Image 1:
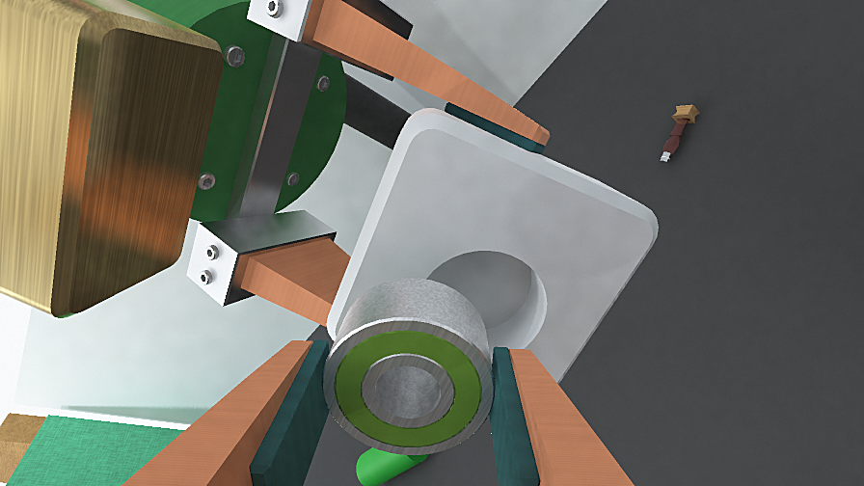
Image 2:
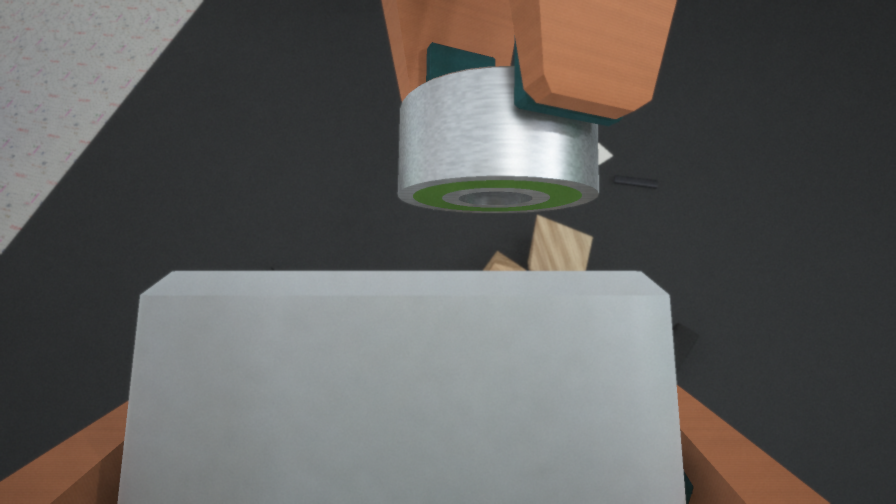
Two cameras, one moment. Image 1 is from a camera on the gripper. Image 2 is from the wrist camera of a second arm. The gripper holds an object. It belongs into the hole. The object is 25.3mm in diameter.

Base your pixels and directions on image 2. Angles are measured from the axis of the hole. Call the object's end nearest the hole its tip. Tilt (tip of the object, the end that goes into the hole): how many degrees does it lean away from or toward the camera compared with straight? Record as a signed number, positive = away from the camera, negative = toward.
3°
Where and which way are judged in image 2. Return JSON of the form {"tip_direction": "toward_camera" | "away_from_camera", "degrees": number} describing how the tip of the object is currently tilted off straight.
{"tip_direction": "away_from_camera", "degrees": 3}
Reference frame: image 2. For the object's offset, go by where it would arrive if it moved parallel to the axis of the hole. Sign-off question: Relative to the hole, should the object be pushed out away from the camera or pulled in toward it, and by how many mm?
Out away from the camera, 12 mm
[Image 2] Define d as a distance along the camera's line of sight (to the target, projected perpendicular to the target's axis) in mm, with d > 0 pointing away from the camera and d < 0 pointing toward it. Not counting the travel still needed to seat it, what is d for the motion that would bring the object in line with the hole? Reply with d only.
12
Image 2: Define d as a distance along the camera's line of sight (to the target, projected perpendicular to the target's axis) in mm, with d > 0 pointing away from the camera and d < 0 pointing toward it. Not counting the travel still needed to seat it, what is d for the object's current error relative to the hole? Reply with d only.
-12
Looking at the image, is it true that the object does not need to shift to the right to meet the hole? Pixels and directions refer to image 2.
Yes
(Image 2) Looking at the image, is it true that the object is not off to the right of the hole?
No
